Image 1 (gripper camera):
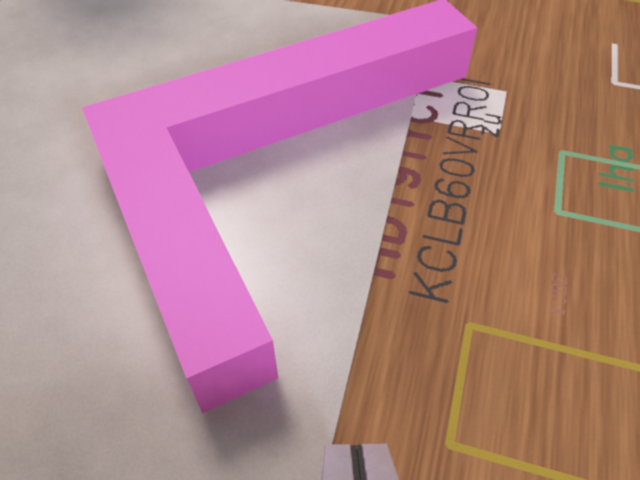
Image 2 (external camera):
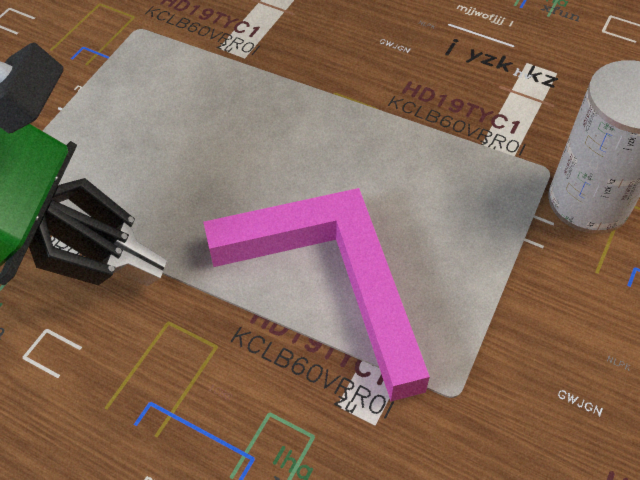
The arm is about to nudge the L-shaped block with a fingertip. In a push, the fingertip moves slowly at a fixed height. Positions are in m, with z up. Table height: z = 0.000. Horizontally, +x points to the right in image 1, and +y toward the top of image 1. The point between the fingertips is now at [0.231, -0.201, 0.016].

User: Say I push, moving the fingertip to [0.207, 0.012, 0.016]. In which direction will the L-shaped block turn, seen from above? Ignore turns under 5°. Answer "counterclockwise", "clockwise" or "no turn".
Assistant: counterclockwise
